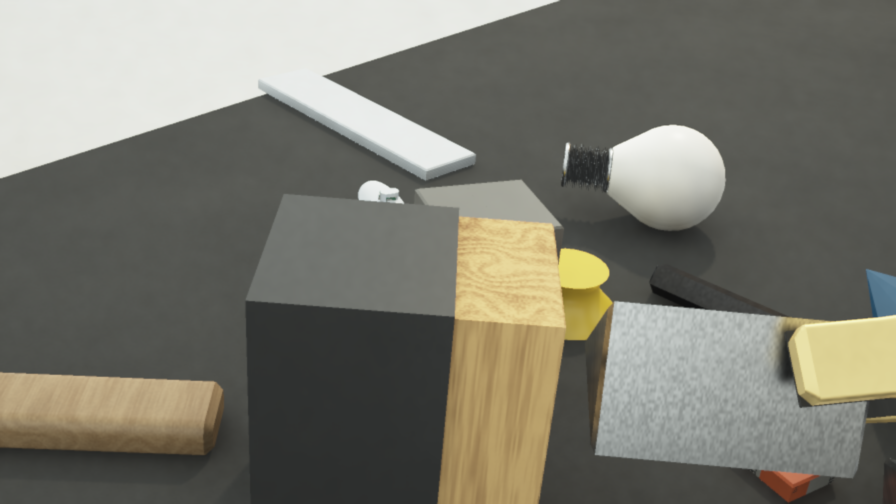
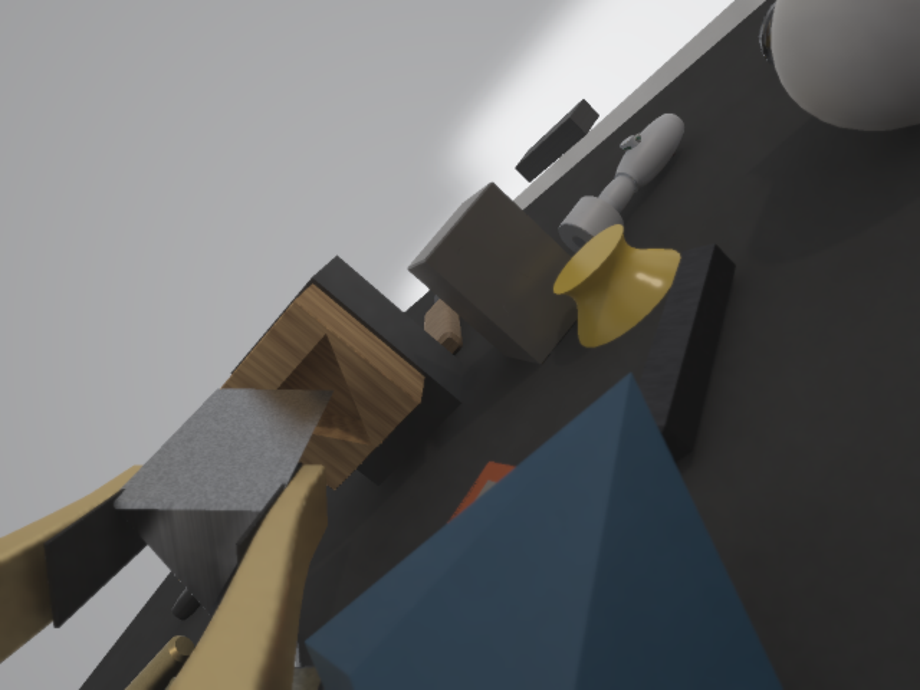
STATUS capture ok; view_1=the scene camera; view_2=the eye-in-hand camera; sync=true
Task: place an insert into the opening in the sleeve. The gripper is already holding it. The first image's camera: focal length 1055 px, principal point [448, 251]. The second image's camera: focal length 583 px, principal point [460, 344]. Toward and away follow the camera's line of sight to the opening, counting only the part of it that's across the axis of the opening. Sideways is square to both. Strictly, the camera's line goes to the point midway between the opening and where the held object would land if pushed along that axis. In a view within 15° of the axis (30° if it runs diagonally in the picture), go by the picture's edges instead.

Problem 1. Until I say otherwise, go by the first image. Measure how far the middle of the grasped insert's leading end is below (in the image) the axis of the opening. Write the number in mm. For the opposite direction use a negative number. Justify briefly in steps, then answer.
Tip at [594, 364], opening at [545, 364]
Gap along the axis ≈ 9.6 mm
Pushed straight in, it lands at [550, 361]
Its miss has a component of 3.3 px up in the image
Scale that way ≈ 4.51 px/mm
Offset = 3.3 / 4.51 = 0.7 mm
So: -0.7

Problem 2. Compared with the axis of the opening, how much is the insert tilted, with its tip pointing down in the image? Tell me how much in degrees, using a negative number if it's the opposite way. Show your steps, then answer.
Tip at [594, 364]
30 mm back along its center line: [730, 377]
If it were straight, that would be at [730, 375]
The difference has a component of 2.0 px down in the image
At about 4.58 px/mm, that's 2.0 / 4.58 = 0.4 mm
Its tail end leans asin(0.4 / 30) = 1° that way, so its tip points up in the image
So: -1

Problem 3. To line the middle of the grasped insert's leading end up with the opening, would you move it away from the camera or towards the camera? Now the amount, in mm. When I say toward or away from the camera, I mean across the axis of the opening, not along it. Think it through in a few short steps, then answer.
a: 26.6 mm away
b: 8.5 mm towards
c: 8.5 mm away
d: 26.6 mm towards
The first image: tip at [594, 364], opening at [545, 364]
The second image: tip at [279, 418], opening at [315, 401]
Let g be the gap along the axis, d the offset away from the first image's camera, and s the offset downward in the first image
s ≈ -0.7 mm
In the first image it looks 10.5 mm out along the axis: 0.99 g - 0.11 d = 10.5
In the second image it looks -6.7 mm across the axis (right is positive): 0.73 d + 0.68 s = -6.7
Solving: g = 9.7 mm, d = -8.5 mm
So: c
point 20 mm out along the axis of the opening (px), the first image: [633, 371]
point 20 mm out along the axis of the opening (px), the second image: [298, 431]
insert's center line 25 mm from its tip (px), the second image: [251, 462]
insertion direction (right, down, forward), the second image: [0.00, -0.32, 0.95]
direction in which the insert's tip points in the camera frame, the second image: [0.00, -0.34, 0.94]
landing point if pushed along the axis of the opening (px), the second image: [288, 404]

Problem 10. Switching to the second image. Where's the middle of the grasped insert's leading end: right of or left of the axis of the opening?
left

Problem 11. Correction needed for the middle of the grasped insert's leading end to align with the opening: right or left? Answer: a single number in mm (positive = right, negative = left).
6.5

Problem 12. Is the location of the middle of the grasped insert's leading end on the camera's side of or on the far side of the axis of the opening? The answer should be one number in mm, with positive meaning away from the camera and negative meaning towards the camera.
5.5

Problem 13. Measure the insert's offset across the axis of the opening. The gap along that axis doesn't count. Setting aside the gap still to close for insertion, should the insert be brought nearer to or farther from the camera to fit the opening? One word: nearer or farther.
nearer
